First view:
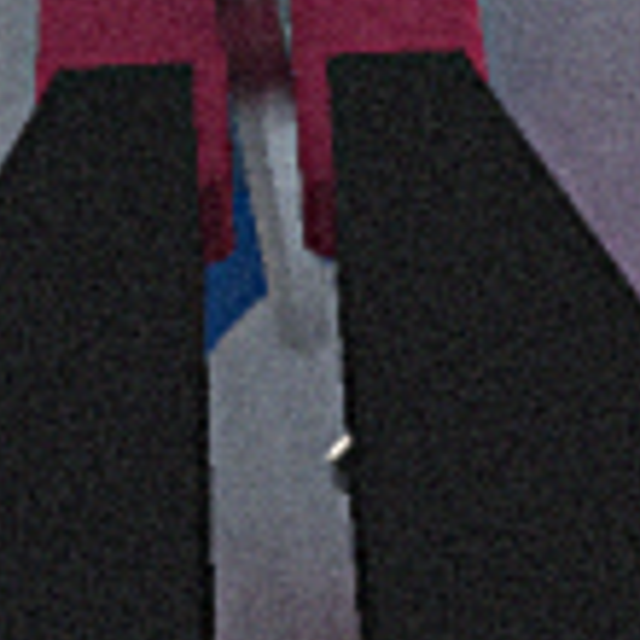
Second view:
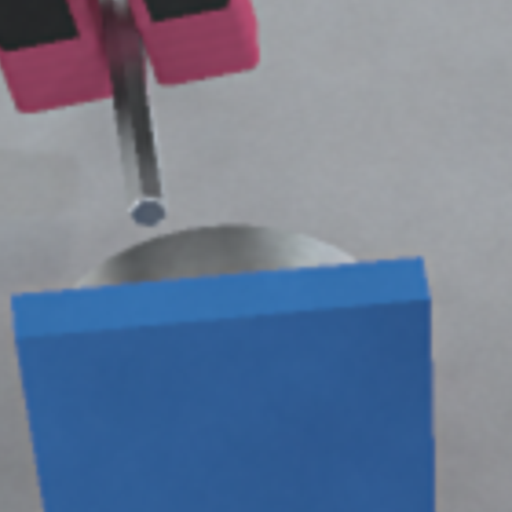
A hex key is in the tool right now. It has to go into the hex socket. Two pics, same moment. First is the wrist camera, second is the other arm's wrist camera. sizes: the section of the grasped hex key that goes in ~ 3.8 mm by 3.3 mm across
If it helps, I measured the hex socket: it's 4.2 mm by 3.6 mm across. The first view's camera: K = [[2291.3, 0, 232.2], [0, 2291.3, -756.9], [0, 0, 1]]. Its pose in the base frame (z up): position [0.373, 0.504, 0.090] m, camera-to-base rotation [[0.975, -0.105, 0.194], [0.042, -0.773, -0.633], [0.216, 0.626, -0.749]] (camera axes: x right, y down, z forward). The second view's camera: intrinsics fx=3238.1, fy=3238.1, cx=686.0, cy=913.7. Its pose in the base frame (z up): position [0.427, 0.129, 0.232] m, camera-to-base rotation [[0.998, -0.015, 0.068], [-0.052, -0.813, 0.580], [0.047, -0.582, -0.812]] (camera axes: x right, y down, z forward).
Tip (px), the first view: [304, 330]
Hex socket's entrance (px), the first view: [360, 465]
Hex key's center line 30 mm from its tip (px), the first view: [260, 72]
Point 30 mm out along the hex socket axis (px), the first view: [336, 270]
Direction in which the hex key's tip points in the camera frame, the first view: [0.10, 0.78, 0.62]
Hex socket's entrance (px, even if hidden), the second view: [199, 384]
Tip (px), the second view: [148, 213]
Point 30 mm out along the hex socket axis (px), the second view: [168, 156]
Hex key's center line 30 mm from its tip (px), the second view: [120, 14]
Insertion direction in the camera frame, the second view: [0.18, 0.80, -0.57]
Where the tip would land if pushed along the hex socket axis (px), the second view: [171, 388]
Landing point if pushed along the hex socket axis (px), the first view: [325, 472]
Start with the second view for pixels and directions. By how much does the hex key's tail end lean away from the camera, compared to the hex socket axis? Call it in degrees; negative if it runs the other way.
2.4
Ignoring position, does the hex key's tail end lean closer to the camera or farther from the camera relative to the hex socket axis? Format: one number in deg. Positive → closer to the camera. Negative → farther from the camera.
-2.4
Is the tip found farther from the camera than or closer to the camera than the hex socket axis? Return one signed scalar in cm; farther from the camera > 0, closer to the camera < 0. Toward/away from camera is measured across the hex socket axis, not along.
0.01
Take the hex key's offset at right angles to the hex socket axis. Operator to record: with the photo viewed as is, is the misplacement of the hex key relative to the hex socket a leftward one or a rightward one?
Leftward
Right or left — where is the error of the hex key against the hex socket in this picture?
Left
